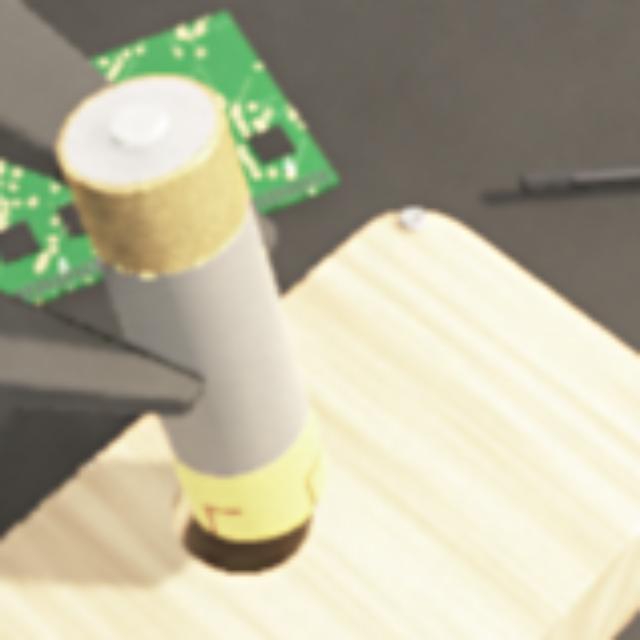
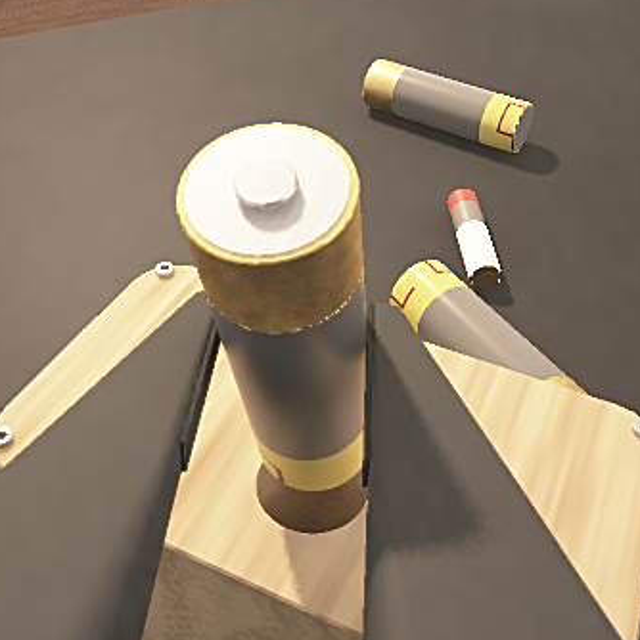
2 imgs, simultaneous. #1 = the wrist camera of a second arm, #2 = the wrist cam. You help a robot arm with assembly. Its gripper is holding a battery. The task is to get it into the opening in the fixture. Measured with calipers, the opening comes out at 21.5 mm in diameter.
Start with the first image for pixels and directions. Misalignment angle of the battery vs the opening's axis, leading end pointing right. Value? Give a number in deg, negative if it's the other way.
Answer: +13.3
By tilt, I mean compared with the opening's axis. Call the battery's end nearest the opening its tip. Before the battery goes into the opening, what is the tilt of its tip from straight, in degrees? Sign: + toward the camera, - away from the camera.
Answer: +9.6°
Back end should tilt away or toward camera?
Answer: toward
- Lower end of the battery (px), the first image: (258, 482)
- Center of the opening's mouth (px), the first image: (243, 512)
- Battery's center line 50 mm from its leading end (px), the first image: (177, 243)
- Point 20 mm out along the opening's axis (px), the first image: (245, 445)
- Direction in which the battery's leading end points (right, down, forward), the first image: [0.19, 0.72, 0.66]
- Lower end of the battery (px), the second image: (315, 435)
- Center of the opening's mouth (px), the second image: (312, 483)
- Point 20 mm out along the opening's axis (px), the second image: (313, 413)
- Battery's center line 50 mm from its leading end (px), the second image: (285, 284)
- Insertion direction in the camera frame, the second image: [-0.01, 0.78, 0.63]
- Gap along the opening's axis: 11 mm
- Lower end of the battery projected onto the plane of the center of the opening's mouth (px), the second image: (314, 473)
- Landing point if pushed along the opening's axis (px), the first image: (257, 518)
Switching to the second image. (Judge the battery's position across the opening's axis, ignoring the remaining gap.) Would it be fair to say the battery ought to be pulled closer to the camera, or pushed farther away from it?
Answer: pulled
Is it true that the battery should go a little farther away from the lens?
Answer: No
